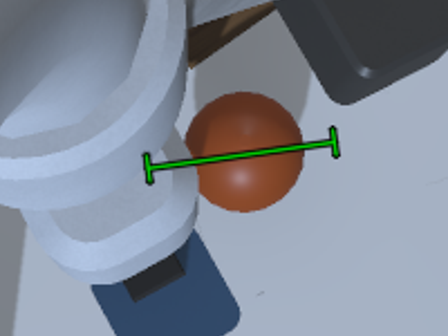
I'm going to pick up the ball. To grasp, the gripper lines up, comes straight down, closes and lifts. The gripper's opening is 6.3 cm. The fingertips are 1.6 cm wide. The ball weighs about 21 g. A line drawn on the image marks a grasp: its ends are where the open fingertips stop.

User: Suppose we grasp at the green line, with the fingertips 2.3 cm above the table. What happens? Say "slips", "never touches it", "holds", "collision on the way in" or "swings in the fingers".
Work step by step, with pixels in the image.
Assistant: Open fingertips: (148, 168) and (334, 142)
Way in: clear.
The fingers overlap it by 1.7 cm from their tips.
Width at the pads: 3.9 cm
Once gripped, the pads press on it about 10° from head-on.
Weight: about 21 g
Center of mass: (243, 152), 0.2 cm horizontally from the middle of where it's gripped
The pads can hold that.
Answer: holds
